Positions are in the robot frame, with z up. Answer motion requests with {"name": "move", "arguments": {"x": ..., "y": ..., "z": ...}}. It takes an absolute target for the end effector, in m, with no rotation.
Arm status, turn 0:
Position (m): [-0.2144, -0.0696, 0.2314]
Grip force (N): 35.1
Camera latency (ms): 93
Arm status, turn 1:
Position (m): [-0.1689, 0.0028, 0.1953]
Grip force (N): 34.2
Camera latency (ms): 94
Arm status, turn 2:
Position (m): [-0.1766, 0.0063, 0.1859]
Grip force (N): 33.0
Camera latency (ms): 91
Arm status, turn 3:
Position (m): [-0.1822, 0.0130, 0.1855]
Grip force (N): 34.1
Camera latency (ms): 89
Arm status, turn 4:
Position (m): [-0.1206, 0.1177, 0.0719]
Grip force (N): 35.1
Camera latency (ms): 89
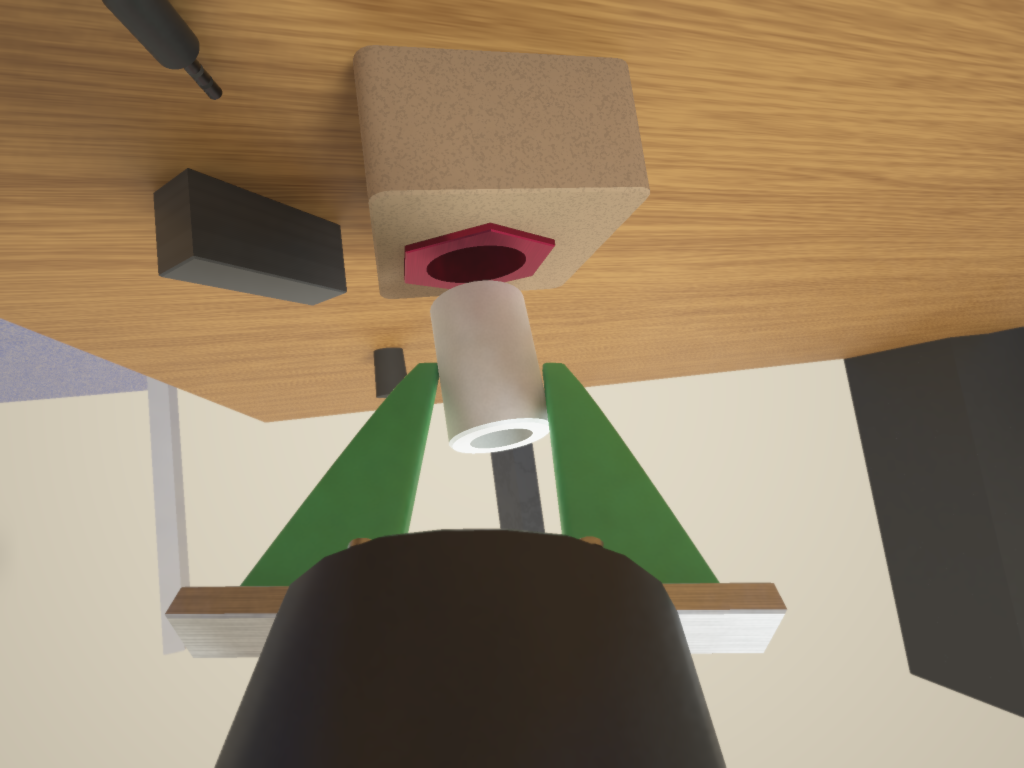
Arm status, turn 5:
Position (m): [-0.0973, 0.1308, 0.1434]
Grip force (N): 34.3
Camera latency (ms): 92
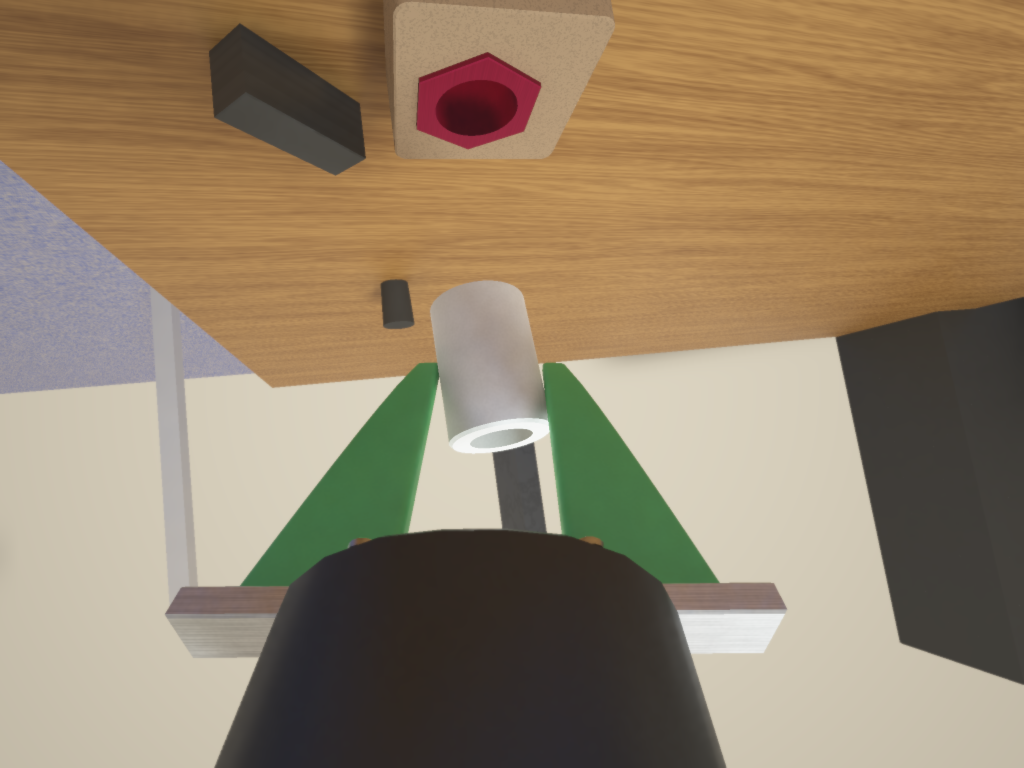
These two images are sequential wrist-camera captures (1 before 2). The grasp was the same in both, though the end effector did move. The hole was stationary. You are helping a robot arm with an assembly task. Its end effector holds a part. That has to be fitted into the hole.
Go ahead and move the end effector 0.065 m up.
{"name": "move", "arguments": {"x": -0.0973, "y": 0.1308, "z": 0.2084}}
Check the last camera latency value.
92 ms
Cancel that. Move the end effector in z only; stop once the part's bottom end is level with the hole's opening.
{"name": "move", "arguments": {"x": -0.0973, "y": 0.1308, "z": 0.0607}}
